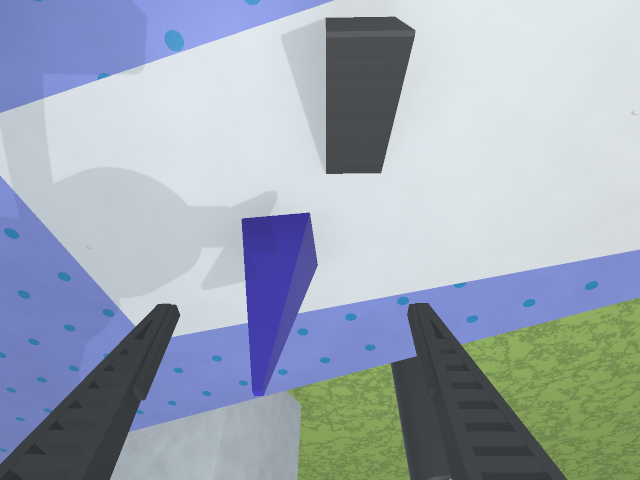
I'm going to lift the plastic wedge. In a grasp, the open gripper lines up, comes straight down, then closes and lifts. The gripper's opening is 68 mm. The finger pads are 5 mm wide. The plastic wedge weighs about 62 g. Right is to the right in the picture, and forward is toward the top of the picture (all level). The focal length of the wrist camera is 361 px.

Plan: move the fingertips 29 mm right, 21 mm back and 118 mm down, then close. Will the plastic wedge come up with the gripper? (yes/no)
no
